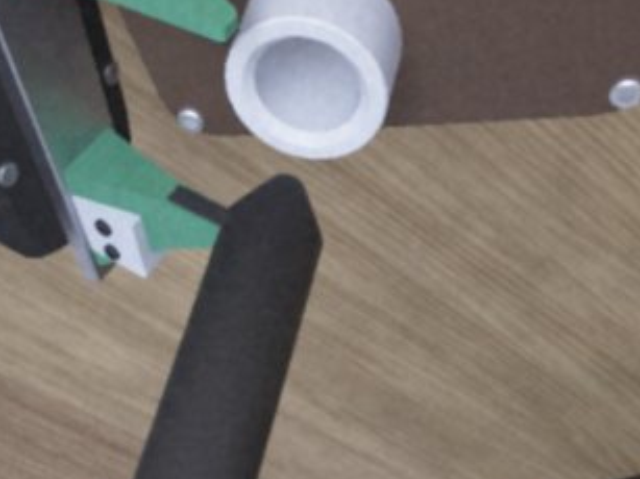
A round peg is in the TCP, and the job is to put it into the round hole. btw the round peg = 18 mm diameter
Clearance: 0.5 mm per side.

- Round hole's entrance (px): (304, 95)
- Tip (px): (286, 189)
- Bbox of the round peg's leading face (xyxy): [267, 173, 306, 203]
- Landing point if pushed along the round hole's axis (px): (301, 142)
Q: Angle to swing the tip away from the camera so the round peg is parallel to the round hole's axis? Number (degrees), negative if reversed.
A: -1
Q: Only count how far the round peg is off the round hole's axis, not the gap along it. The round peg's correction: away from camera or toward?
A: Toward the camera.
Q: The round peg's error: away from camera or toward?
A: Away from the camera.
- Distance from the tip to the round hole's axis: 10.4 mm
